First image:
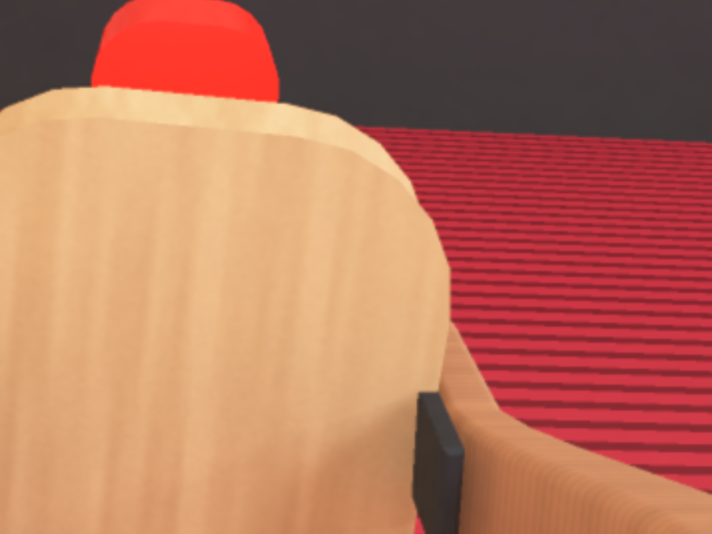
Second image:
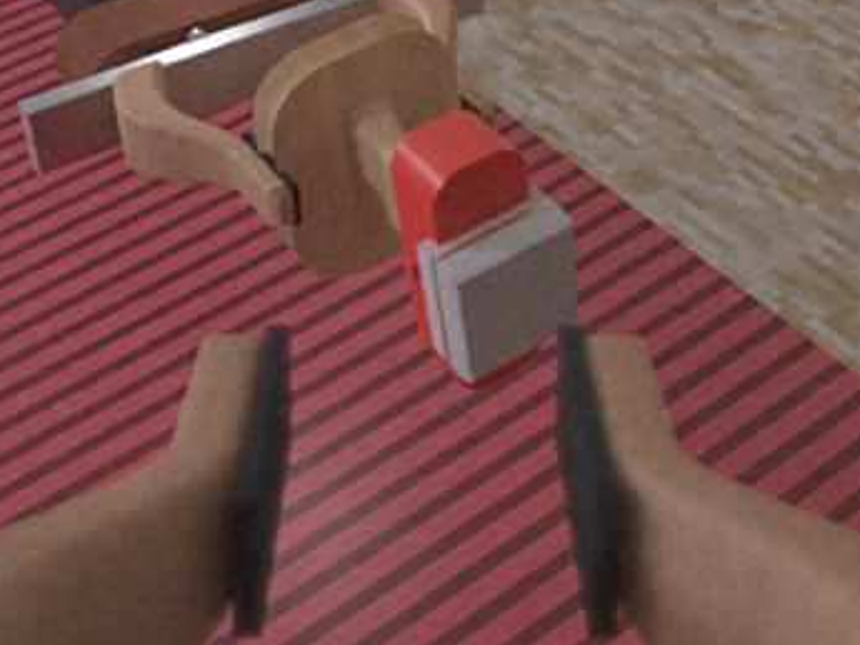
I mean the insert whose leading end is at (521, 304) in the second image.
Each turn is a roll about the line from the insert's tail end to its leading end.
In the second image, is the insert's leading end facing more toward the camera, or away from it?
Toward
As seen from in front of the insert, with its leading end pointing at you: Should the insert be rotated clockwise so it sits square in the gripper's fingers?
Yes
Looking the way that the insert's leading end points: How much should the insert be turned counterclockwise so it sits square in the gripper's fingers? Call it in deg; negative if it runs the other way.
+5
